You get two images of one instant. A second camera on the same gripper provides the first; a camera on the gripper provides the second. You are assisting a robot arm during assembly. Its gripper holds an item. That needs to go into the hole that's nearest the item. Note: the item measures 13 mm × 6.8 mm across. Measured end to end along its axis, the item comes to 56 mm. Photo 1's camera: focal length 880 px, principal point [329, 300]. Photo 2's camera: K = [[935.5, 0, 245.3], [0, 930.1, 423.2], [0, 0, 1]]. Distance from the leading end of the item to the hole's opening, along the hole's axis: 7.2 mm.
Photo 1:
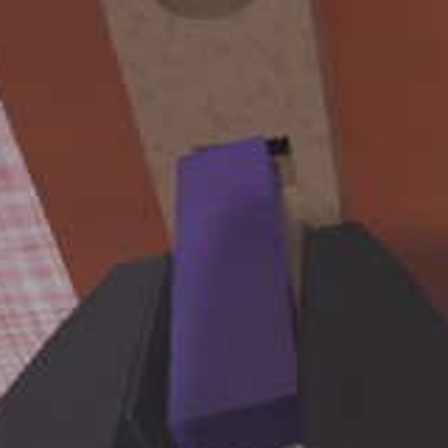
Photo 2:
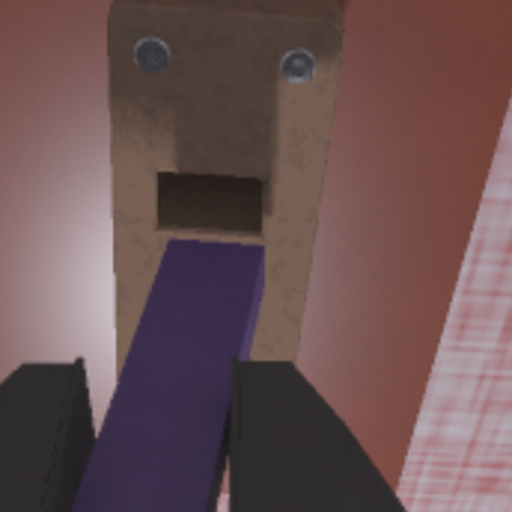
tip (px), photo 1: [227, 165]
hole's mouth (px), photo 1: [245, 169]
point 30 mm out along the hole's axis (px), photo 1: [226, 281]
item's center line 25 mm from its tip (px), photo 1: [233, 258]
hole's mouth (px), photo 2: [211, 204]
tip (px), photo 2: [217, 262]
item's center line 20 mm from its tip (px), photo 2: [191, 356]
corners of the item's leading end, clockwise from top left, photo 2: [169, 238], [264, 245], [264, 286], [172, 279]
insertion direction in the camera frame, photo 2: [0.01, -0.70, 0.71]
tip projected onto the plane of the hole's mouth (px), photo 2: [218, 233]
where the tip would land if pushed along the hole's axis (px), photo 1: [231, 143]
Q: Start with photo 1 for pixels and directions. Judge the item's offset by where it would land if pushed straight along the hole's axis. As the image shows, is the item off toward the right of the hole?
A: No
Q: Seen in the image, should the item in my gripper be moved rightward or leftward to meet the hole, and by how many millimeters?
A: Rightward, 2.9 mm
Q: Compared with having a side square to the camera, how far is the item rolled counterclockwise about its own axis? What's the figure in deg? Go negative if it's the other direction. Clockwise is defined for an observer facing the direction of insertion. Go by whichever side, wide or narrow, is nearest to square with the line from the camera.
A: +13
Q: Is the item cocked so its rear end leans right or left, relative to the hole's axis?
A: right
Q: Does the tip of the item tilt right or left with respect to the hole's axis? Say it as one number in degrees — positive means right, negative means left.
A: -7
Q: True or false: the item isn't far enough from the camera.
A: True
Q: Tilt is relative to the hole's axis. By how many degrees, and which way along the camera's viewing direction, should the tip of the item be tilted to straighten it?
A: 3° toward the camera
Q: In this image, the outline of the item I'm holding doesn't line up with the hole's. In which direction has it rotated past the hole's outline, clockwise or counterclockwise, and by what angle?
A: Counterclockwise, 5°.
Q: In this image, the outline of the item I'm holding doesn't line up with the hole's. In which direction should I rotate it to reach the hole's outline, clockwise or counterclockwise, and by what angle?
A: Clockwise, 5°.
